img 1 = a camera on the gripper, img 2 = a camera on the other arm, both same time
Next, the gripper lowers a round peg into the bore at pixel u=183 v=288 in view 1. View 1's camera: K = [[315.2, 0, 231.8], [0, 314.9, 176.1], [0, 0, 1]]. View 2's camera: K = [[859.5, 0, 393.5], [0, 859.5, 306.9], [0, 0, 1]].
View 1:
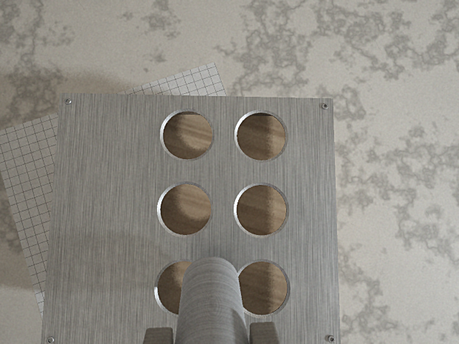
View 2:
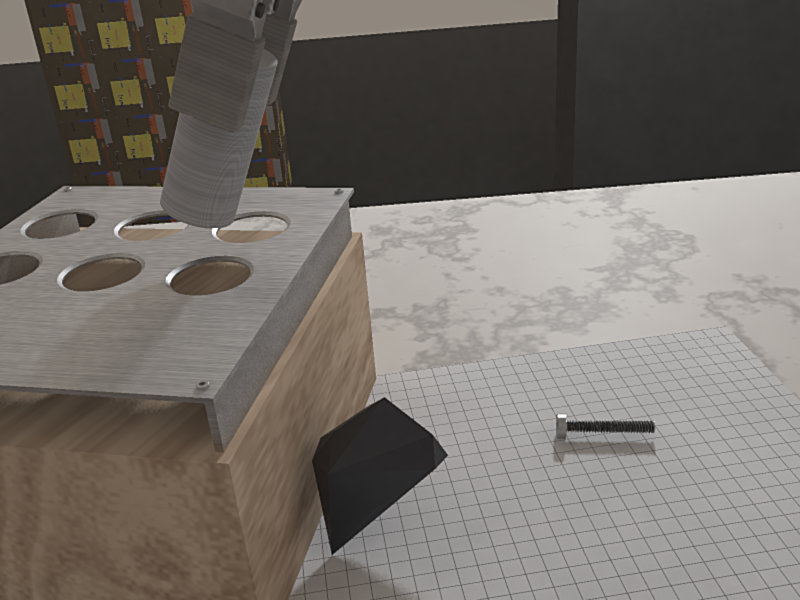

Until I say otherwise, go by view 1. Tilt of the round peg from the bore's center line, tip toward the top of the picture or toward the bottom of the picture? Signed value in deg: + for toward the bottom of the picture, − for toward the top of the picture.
-23

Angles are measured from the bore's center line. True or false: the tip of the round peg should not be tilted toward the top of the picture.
True

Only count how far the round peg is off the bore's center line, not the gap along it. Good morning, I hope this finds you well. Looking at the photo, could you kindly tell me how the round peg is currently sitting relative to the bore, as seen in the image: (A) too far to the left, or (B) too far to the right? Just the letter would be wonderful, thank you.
B

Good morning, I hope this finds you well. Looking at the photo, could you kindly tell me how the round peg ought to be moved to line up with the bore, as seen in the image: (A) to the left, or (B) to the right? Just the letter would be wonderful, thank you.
A

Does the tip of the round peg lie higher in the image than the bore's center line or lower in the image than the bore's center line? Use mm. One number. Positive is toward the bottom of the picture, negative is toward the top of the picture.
-8.1

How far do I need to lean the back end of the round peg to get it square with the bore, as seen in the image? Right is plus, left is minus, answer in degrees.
-3°

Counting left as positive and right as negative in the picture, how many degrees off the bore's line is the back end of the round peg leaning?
-3°
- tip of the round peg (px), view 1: [210, 281]
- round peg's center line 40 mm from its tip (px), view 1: [211, 340]
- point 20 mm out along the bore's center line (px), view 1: [178, 297]
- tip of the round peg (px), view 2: [197, 209]
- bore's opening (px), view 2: [210, 274]
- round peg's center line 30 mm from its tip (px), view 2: [215, 139]
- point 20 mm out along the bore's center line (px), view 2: [200, 226]
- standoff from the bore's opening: 20.0 mm
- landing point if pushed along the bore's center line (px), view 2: [206, 255]
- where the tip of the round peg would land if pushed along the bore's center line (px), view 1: [211, 273]
